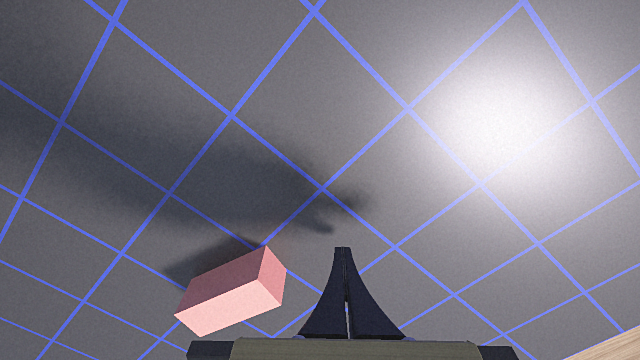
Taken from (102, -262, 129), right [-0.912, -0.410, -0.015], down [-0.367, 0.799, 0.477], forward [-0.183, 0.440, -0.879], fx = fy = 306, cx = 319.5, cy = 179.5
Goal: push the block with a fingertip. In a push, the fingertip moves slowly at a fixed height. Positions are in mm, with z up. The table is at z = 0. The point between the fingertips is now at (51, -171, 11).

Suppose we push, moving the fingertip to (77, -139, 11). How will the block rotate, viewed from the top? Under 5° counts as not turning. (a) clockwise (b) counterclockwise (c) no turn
c

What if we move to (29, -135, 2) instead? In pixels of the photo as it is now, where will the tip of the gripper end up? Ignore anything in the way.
(348, 294)

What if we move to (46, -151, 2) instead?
(333, 267)
